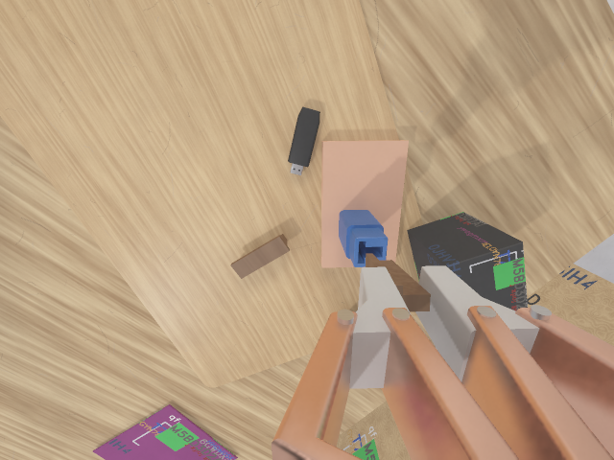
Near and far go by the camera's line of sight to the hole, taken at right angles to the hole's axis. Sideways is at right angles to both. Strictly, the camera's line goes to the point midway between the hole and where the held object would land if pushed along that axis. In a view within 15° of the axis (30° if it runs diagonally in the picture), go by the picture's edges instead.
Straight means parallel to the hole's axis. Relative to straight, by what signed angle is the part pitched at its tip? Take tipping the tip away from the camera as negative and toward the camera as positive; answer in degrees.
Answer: -9°
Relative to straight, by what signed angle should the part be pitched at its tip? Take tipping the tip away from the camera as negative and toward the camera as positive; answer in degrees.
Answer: +9°
